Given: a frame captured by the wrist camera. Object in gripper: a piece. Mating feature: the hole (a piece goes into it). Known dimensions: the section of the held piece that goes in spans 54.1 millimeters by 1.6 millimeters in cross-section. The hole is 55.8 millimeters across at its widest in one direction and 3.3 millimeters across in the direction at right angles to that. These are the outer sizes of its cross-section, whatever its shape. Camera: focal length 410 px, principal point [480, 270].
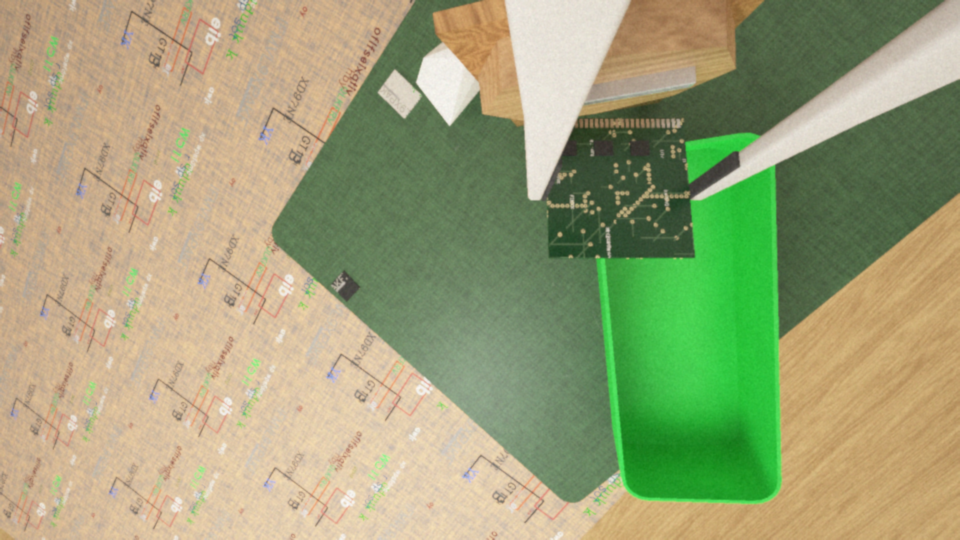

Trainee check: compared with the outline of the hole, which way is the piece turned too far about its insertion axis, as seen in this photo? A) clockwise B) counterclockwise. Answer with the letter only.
A

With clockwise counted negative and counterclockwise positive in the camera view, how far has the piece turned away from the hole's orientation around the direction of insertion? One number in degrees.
-14°

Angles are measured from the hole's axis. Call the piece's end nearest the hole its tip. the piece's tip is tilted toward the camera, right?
no

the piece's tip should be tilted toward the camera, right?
yes

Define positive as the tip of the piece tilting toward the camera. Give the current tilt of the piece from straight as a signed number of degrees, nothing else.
-20
